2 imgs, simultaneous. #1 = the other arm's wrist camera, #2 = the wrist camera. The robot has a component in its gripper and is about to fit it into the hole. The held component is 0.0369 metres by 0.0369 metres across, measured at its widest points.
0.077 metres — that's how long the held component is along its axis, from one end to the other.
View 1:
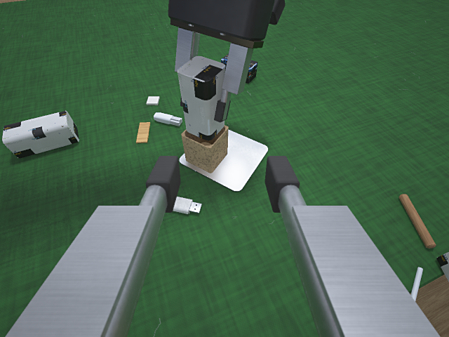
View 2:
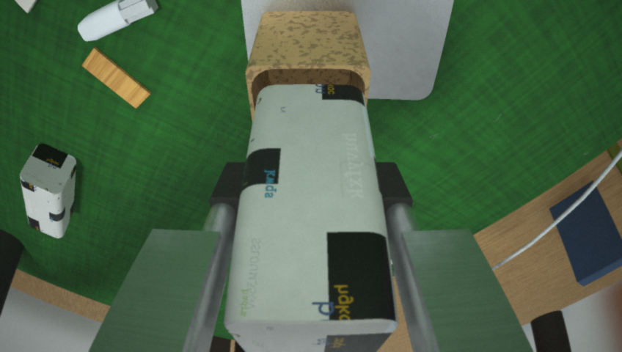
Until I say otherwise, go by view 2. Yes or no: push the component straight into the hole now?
Yes. It's lined up and straight, so push it straight in.
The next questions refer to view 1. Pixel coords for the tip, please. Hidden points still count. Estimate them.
(205, 127)
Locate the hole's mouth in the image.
(205, 130)
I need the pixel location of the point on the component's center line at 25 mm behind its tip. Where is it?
(204, 110)
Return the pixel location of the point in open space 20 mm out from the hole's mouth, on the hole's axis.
(204, 118)
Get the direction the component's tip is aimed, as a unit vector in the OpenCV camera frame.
[-0.01, 0.62, 0.78]
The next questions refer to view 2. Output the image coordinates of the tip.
(310, 125)
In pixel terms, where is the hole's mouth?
(308, 114)
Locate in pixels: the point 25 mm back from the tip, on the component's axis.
(310, 177)
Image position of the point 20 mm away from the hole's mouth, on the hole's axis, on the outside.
(308, 151)
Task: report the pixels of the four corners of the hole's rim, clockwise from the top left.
(248, 69), (367, 69), (356, 151), (260, 151)
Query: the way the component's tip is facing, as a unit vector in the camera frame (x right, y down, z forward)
[0.00, -0.76, 0.65]
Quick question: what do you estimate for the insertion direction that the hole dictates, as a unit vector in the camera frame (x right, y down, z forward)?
[0.00, -0.76, 0.65]
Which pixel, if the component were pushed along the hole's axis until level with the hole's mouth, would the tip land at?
(310, 113)
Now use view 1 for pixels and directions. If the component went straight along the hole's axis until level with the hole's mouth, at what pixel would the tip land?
(205, 131)
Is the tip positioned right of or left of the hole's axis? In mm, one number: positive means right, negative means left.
1
